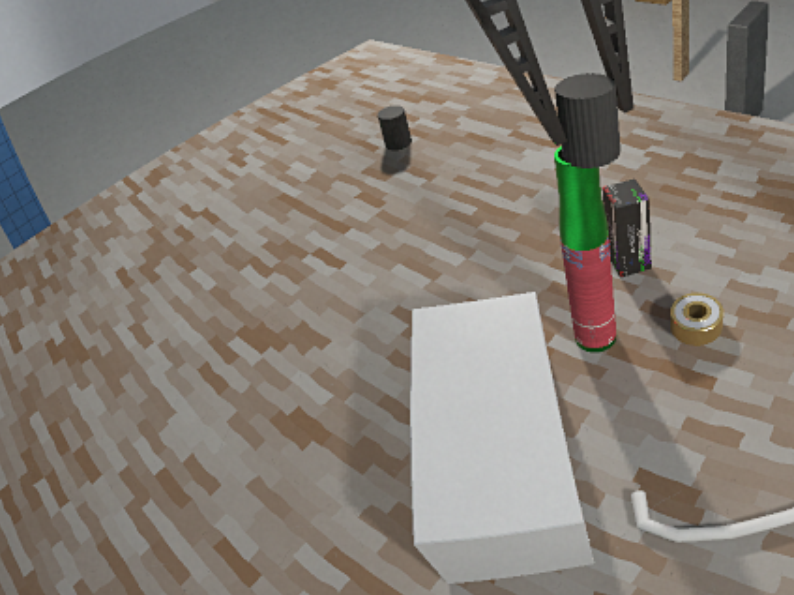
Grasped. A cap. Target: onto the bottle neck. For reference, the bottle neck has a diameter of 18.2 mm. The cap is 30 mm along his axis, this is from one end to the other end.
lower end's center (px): (591, 153)
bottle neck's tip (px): (575, 153)
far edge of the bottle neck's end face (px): (575, 141)
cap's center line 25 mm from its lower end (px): (586, 96)
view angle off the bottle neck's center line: 57°
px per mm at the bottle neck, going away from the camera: 1.3
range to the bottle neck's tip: 25.5 cm
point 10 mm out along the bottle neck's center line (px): (573, 132)
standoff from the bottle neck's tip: 4 mm
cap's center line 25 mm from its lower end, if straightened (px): (587, 97)
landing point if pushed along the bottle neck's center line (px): (592, 162)

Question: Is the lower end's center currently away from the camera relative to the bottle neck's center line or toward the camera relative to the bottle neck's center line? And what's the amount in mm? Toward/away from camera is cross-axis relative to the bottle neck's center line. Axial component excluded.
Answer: toward, 8 mm

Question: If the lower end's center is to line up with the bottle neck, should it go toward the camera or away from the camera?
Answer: away

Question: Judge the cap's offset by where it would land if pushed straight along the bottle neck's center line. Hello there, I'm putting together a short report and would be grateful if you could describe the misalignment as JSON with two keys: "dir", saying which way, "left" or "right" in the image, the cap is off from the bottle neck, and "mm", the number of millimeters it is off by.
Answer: {"dir": "right", "mm": 6}

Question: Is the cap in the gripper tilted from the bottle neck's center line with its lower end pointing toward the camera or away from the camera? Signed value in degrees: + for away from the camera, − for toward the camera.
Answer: -2
